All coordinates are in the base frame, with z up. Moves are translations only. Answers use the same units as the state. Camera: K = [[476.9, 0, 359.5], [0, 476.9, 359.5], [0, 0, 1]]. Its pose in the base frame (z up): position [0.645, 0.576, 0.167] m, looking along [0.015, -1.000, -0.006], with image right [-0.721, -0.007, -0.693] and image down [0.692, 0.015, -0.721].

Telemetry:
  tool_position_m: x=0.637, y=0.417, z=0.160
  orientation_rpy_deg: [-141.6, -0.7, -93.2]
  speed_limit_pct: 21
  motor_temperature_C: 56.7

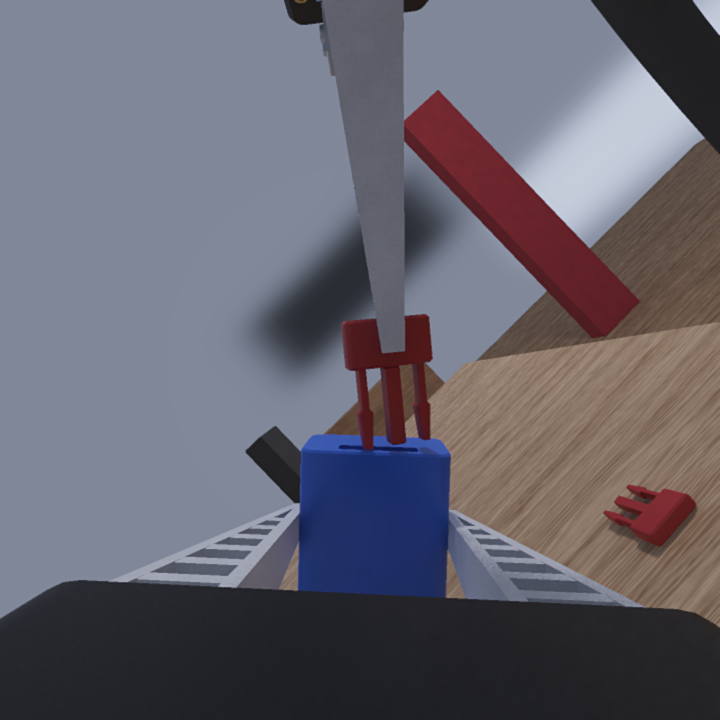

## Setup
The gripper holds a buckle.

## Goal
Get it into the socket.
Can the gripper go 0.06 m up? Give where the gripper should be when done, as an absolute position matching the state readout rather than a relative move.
x=0.637, y=0.417, z=0.220
